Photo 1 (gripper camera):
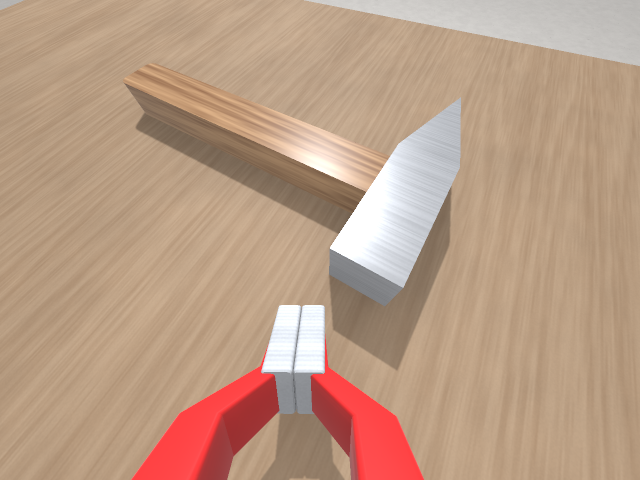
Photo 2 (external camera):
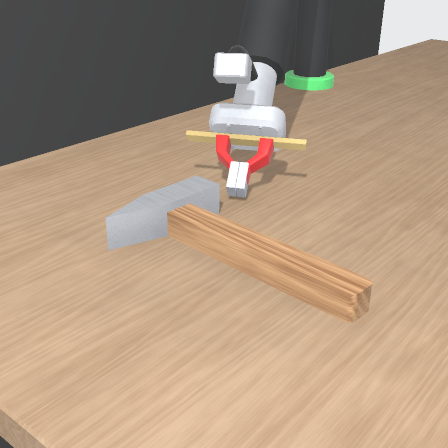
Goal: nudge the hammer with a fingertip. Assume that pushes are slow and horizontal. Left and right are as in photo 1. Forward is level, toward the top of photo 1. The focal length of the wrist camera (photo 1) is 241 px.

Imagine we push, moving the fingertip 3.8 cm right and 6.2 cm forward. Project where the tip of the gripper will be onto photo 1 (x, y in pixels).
(375, 204)

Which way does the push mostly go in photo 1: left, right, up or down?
up

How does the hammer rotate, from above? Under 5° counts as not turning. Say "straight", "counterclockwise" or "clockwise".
straight
